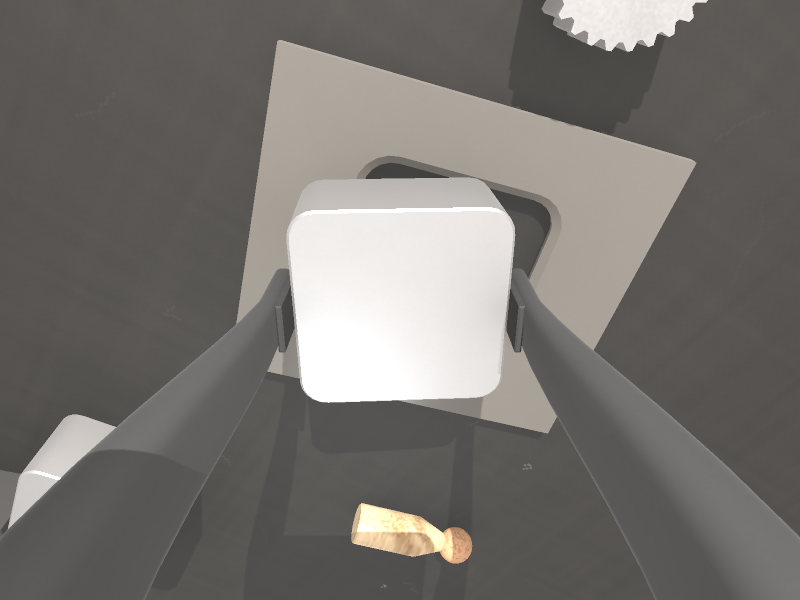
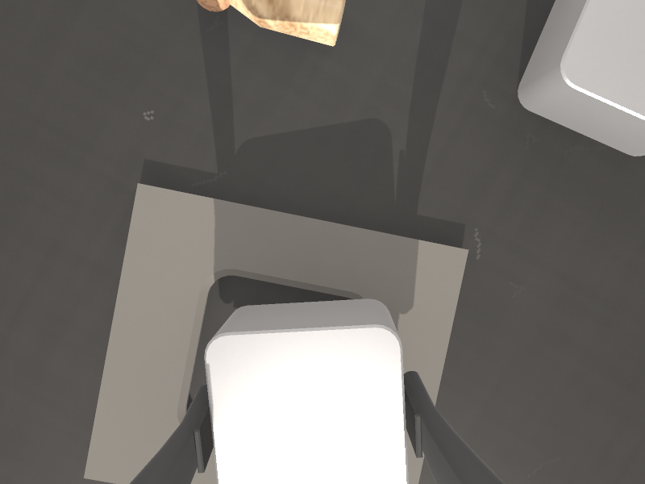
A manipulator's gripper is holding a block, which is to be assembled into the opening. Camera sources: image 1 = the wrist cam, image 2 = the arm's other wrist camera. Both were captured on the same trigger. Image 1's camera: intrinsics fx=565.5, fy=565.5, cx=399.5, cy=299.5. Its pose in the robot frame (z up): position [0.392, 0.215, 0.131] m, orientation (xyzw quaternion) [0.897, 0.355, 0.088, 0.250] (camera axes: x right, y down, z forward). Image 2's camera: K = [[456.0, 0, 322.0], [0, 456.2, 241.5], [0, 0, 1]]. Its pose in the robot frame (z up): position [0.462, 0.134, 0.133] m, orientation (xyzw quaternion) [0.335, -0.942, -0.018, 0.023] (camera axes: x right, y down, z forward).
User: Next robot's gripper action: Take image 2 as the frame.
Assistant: Tilt the block's back end 3.3° to the right and 4.8° nearer to the camera, pivoting on its leading end. Roll it 15.2° clockwise, as seen from its back end. Move the block 10.6 mm to the left and 1.1 mm nearer to the camera. Then guide it straight in.

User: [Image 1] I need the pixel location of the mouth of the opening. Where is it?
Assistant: (438, 270)

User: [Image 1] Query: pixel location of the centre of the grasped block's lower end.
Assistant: (396, 268)

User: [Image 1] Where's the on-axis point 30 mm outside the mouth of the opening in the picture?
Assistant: (443, 338)

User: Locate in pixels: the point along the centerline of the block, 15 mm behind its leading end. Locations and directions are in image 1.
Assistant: (399, 295)

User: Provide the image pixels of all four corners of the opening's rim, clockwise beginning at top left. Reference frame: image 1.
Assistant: (369, 157), (562, 209), (494, 363), (328, 324)

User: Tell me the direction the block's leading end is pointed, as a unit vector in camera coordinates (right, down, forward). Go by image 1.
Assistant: [-0.05, -0.44, 0.89]

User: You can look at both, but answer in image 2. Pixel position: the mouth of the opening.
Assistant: (276, 367)

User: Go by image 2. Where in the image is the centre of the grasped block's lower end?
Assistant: (313, 379)

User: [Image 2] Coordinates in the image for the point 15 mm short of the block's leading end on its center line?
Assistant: (309, 405)

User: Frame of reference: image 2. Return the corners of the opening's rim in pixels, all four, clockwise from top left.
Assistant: (210, 271), (372, 303), (340, 460), (180, 431)

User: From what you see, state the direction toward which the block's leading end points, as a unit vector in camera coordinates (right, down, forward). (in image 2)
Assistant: [0.03, -0.13, 0.99]

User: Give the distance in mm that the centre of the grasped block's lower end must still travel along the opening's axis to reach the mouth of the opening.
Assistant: 4.3 mm

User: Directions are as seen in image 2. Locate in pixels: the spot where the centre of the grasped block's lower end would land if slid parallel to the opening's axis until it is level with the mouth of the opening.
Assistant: (313, 374)

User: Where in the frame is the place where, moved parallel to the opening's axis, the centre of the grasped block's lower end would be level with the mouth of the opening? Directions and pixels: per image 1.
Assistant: (397, 260)

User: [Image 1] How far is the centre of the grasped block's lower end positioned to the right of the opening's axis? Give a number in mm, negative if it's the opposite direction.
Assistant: -10.2
